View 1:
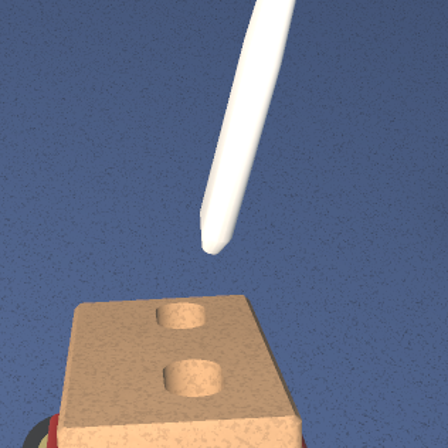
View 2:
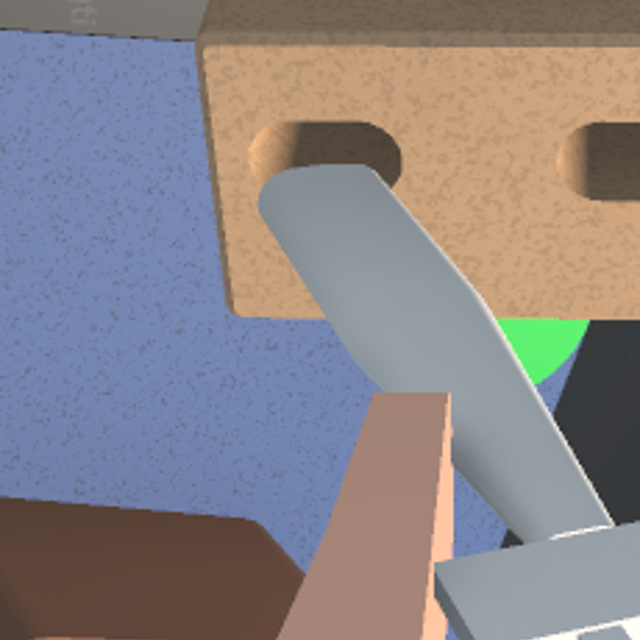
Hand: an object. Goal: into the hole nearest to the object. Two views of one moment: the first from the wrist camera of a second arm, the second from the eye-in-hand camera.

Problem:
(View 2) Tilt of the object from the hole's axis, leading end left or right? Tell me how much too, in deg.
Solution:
left, 16 deg

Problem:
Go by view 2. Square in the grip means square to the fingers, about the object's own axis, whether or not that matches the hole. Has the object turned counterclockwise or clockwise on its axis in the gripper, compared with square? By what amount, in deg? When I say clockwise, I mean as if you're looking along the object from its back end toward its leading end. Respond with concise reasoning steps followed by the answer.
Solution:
Across its leading end, its midline runs from (273, 188) to (347, 178)
Square in the fingers, that would run from (273, 186) to (347, 179)
So it's rolled about 2° counterclockwise
Final answer: counterclockwise, 2 deg

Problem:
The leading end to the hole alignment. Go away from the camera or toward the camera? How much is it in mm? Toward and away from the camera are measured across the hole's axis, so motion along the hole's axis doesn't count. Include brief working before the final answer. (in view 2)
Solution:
View 2: leading end at (310, 183), hole at (325, 160)
View 1: leading end at (210, 243), hole at (181, 315)
Let g be the gap along the axis, d the offset away from view 2's camera, and s the offset to the right in view 2
s ≈ -0.9 mm
In view 2 it looks 2.3 mm out along the axis: 0.53 g + 0.85 d = 2.3
In view 1 it looks 12.3 mm out along the axis: 0.95 g + 0.06 d - 0.3 s = 12.3
Solving: g = 13.0 mm, d = -5.4 mm
Final answer: away, 5.4 mm

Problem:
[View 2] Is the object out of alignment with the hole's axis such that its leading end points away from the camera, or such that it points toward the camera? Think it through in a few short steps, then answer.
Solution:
Leading end at (310, 183)
50 mm back along its center line: (474, 403)
If it were straight, that would be at (229, 563)
The difference has a component of 162.0 px toward the camera
At about 10.99 px/mm, that's 162.0 / 10.99 = 14.7 mm
Its back end leans asin(14.7 / 50) = 17° that way, so its leading end points away from the camera
Final answer: away
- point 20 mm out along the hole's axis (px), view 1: (176, 204)
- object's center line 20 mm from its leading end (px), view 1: (237, 142)
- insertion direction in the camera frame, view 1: [0.05, 0.96, 0.26]
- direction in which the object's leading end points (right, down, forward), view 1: [-0.18, 0.80, 0.57]
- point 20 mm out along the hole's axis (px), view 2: (301, 278)
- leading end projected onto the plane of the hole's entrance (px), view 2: (325, 110)
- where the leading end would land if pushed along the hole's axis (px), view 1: (212, 314)
